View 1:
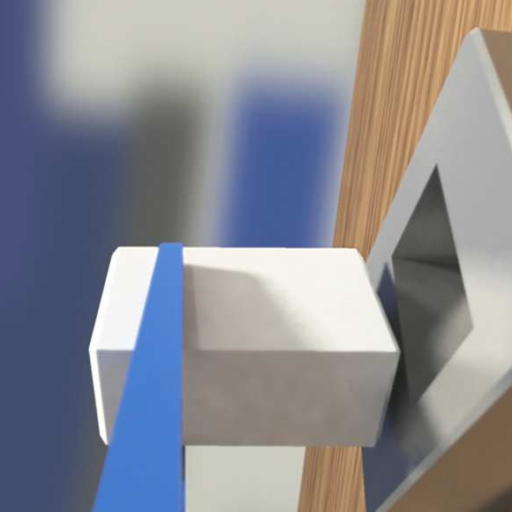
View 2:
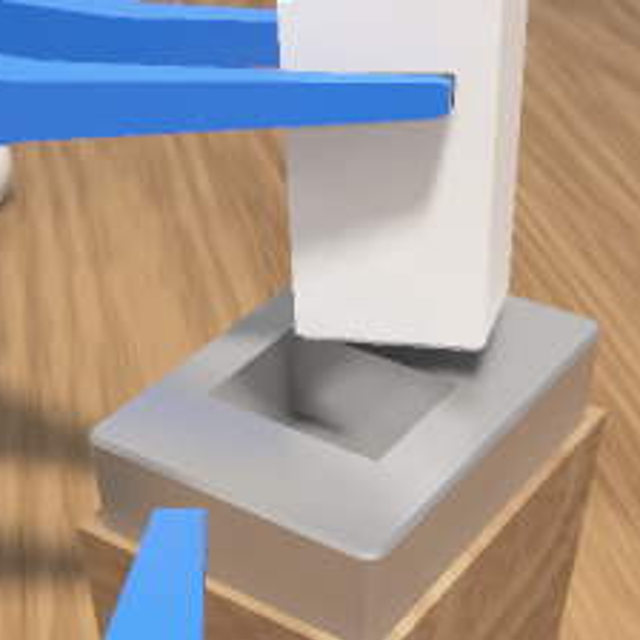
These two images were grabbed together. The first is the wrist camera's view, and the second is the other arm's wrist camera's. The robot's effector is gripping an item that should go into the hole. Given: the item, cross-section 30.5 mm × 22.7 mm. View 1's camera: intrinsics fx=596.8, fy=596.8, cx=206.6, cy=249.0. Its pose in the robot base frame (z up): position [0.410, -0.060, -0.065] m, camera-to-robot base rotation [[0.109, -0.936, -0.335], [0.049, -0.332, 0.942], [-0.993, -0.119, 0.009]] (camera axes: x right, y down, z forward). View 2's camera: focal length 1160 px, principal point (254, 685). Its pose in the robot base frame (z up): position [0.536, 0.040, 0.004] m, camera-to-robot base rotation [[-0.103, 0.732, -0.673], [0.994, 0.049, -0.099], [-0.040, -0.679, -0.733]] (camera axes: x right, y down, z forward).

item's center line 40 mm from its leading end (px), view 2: (405, 51)
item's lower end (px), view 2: (404, 318)
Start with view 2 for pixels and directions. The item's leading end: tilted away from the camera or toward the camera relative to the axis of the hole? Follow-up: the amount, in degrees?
toward, 6 deg
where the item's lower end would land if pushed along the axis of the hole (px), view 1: (386, 343)
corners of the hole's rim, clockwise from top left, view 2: (205, 395), (293, 327), (459, 384), (377, 461)
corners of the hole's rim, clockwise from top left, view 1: (436, 162), (474, 328), (411, 409), (391, 256)
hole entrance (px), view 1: (424, 284)
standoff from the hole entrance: 3.1 mm
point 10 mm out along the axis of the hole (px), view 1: (363, 277)
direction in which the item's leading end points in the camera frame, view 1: [1.00, 0.01, 0.00]
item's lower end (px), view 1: (370, 341)
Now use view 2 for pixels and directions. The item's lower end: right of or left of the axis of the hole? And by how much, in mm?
right, 11.2 mm
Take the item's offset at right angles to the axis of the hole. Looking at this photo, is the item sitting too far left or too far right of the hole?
It's sitting too far right.
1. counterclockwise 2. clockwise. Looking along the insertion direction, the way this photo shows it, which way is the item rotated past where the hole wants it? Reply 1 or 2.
1
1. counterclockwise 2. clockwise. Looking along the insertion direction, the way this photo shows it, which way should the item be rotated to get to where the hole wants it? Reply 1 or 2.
2
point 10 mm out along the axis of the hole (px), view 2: (332, 333)
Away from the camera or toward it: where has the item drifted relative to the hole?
Away from it
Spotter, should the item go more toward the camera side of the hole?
Yes
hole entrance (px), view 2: (332, 389)
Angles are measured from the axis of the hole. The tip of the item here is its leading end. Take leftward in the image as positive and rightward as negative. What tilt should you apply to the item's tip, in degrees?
3°
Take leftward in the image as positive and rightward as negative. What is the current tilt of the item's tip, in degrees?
-3°
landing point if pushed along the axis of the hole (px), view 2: (403, 334)
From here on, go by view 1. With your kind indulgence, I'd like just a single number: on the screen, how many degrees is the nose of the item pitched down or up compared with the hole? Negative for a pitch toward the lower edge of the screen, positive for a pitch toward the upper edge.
+6°
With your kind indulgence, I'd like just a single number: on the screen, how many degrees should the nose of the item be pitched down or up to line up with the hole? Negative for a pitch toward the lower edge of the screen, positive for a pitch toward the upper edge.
-6°
